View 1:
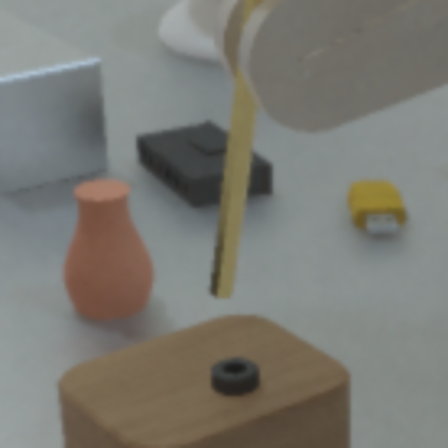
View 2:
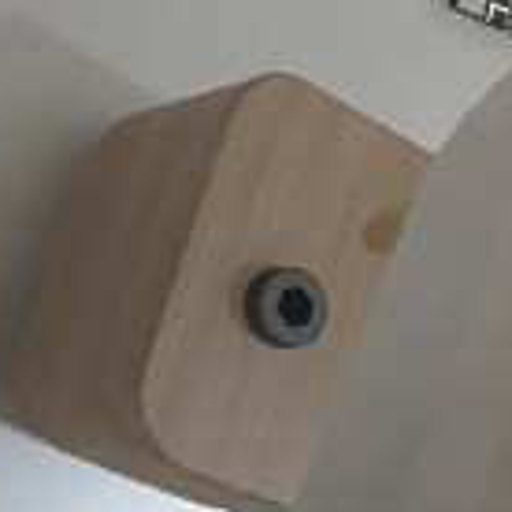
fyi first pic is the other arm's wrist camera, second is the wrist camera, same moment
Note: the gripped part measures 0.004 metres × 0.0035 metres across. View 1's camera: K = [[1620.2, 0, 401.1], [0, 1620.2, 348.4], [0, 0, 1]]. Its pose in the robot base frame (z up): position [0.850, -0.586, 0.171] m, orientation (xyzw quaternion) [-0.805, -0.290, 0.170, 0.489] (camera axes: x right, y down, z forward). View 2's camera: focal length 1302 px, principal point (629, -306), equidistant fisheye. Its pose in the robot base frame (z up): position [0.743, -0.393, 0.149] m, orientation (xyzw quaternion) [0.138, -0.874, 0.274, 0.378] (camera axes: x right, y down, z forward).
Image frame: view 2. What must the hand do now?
Swing the gripped part's tail end 5 degrees down in the image and 12 degrees away from the camera, pivoting on its tip. Turn it 24 degrees counterclockwise, as seen from its tail end. Move the gripped part 6.2 mm down in the image and 1.6 mm away from the camera. Then push it straight in.
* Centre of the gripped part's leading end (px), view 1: (221, 293)
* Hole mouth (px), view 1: (234, 367)
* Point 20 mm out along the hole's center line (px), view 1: (230, 264)
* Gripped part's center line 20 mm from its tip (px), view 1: (234, 193)
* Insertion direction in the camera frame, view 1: [-0.01, 0.89, 0.46]
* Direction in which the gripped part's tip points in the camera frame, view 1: [-0.17, 0.79, 0.59]
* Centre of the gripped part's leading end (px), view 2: (379, 236)
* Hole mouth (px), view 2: (295, 307)
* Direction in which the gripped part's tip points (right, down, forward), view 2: [-0.56, 0.48, 0.67]
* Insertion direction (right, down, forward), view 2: [-0.74, 0.37, 0.56]
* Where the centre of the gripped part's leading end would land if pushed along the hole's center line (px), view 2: (275, 248)
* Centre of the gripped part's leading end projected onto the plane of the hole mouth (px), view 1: (225, 385)
